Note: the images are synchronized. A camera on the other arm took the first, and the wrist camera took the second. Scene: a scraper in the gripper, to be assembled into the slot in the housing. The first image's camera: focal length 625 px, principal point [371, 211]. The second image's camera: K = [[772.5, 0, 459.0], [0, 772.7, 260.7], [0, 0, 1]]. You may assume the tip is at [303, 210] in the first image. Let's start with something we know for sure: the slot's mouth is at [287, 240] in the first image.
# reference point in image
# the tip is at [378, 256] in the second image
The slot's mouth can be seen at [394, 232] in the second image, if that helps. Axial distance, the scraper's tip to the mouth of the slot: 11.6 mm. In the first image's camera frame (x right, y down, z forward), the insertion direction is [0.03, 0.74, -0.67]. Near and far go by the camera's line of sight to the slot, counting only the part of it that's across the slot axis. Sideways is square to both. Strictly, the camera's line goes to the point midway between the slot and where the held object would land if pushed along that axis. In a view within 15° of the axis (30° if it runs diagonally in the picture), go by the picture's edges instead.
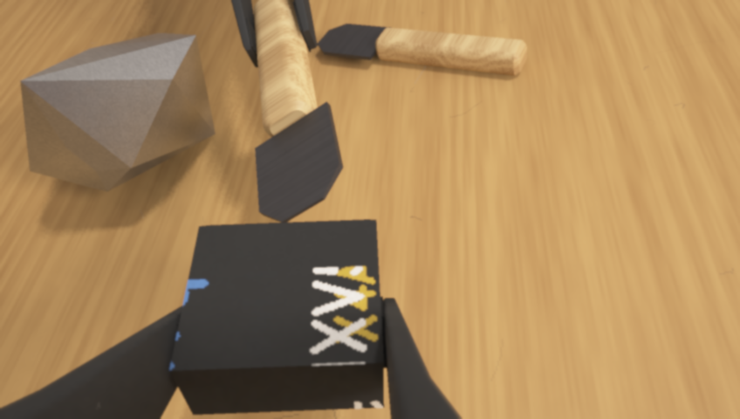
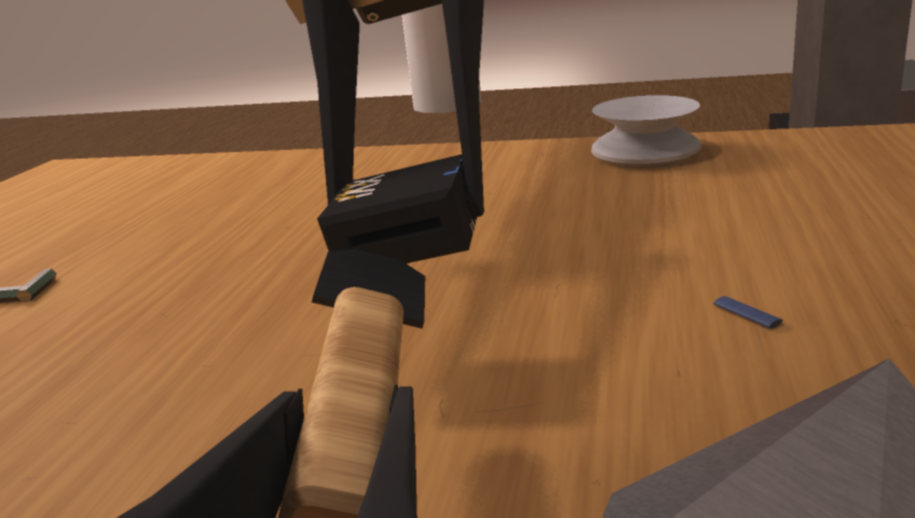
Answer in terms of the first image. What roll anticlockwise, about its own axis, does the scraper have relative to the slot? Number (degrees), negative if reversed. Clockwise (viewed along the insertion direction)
-31

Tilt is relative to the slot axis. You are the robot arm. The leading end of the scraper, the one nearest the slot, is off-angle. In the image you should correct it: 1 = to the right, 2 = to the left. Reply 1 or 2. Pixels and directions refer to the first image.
2

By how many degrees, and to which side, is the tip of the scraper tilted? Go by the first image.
8° to the right

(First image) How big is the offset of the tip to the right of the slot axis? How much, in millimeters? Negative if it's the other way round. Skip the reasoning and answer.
4

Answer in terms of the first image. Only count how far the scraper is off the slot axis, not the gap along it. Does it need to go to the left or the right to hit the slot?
left

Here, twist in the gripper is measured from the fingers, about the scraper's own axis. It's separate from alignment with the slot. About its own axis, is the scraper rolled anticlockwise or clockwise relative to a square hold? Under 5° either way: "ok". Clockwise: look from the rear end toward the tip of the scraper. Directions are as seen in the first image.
Clockwise

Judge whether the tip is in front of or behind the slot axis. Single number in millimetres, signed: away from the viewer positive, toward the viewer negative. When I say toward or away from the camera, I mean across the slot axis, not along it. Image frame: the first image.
1

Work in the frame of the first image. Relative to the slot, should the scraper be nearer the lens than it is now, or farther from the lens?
Nearer

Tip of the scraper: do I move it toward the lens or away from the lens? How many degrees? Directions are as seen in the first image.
Away from the lens, 3°

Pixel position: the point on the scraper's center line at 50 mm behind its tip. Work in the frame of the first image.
[288, 99]

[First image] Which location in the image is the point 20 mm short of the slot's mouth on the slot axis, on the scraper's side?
[291, 183]

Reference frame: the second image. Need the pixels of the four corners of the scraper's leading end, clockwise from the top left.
[355, 248], [401, 260], [400, 263], [354, 252]

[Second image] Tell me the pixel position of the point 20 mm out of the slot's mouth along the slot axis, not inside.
[380, 259]

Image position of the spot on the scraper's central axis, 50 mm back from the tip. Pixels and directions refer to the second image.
[363, 340]

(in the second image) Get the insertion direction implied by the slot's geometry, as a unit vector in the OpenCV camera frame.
[0.11, -0.39, 0.91]

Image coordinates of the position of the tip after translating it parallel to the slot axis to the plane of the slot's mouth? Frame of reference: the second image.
[386, 241]

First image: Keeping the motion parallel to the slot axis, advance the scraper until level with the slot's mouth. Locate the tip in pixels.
[301, 244]

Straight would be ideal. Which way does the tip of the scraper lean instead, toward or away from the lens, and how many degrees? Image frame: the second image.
Away from the lens, 4°

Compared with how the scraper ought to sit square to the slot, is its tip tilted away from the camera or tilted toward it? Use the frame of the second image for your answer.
Away from the camera

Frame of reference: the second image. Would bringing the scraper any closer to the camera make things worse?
No

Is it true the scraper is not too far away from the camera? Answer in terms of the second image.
No
